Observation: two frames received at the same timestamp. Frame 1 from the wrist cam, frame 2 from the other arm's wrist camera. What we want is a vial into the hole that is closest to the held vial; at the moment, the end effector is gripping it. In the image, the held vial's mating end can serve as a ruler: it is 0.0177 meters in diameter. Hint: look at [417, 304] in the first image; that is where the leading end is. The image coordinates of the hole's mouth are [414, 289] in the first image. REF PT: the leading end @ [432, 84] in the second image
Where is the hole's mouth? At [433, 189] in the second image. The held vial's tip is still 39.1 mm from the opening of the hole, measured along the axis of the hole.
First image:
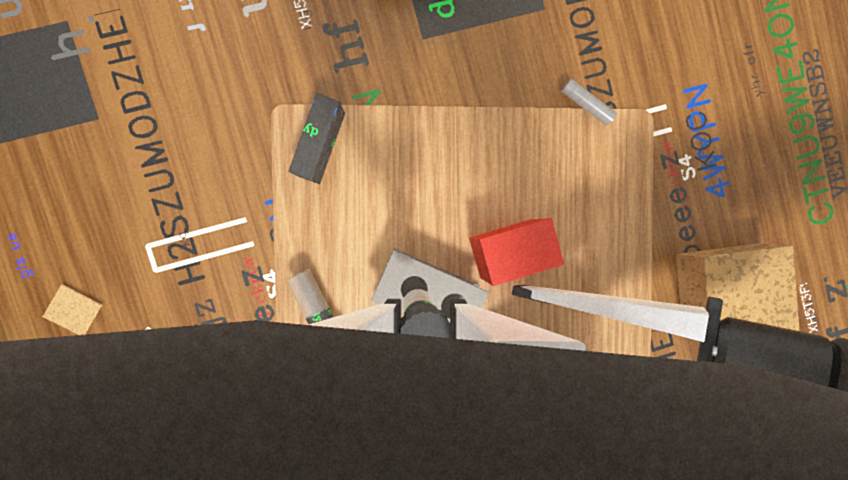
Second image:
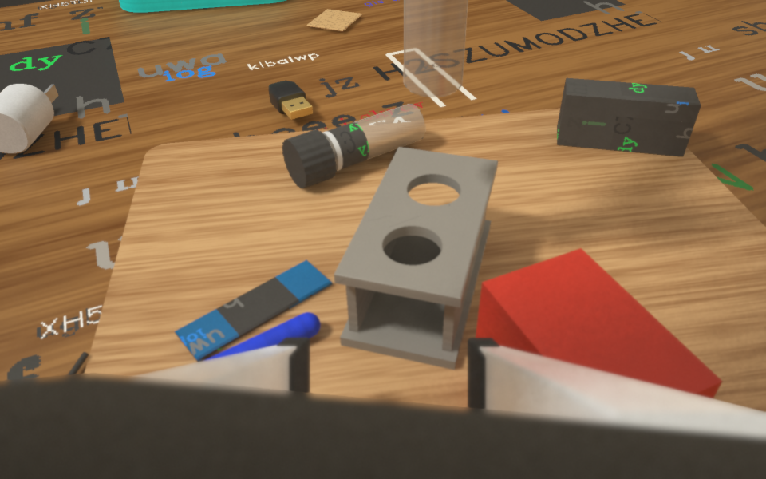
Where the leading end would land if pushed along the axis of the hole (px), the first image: [414, 292]
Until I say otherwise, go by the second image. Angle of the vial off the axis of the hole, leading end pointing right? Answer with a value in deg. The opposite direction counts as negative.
0
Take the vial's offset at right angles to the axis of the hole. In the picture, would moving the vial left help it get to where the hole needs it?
No
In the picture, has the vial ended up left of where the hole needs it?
Yes
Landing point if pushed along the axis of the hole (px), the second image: [429, 190]
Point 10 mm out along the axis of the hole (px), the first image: [415, 292]
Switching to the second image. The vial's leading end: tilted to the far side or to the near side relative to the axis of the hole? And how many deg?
0°
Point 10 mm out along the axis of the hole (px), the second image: [434, 164]
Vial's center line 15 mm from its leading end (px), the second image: [434, 36]
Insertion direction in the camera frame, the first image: [-0.07, -0.04, 1.00]
